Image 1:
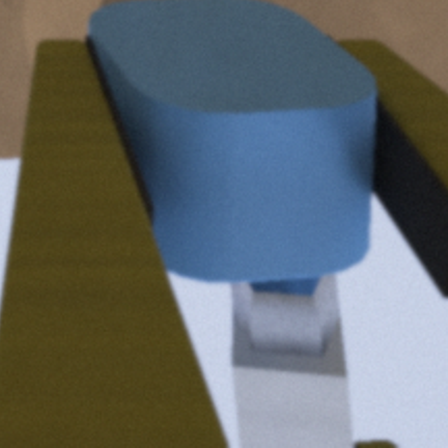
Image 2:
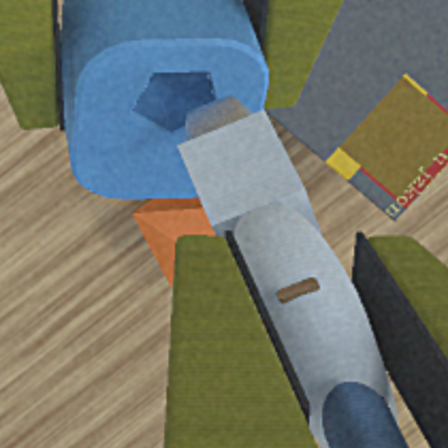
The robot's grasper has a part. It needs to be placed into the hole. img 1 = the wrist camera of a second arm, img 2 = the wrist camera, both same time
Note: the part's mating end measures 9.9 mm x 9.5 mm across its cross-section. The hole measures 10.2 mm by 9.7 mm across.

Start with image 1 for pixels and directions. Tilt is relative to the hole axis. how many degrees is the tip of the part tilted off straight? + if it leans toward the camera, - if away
+6°
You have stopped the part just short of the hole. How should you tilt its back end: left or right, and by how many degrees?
Left, 6°
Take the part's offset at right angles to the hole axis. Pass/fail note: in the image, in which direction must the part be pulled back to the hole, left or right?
Left
